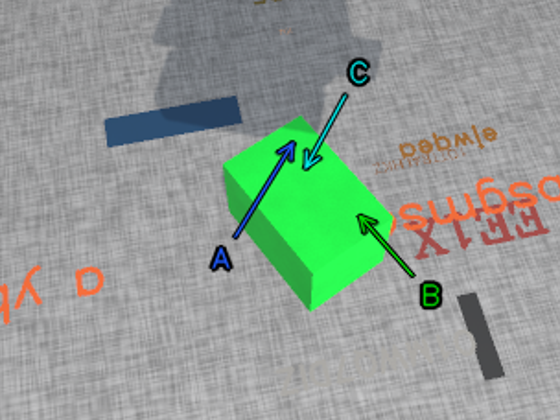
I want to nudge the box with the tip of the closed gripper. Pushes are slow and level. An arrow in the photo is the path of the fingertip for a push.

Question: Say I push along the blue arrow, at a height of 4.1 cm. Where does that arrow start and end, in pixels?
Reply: From [235, 236] to [292, 143]

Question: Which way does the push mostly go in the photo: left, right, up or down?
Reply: up

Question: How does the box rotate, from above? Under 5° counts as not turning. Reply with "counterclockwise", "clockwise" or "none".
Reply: clockwise
